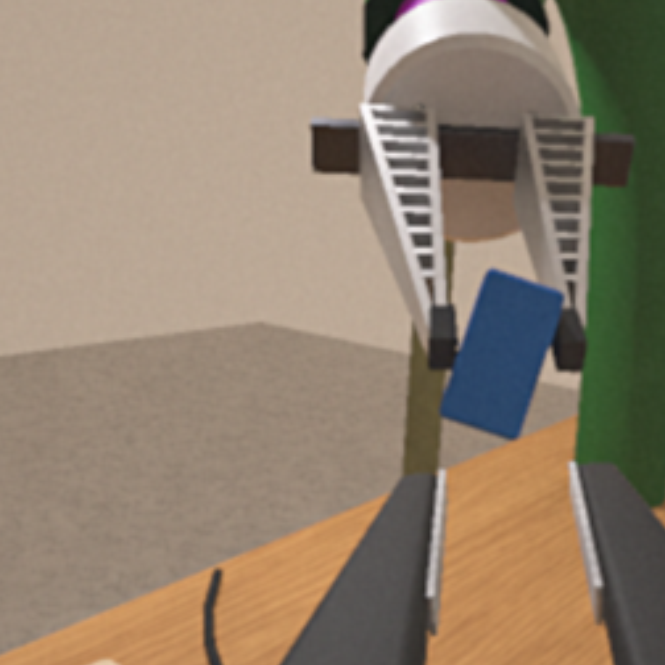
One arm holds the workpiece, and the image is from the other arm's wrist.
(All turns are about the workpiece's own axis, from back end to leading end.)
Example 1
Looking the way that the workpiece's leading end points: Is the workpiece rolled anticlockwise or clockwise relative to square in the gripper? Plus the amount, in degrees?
18° anticlockwise
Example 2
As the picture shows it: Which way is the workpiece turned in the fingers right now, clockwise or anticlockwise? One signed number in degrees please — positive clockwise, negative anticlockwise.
18
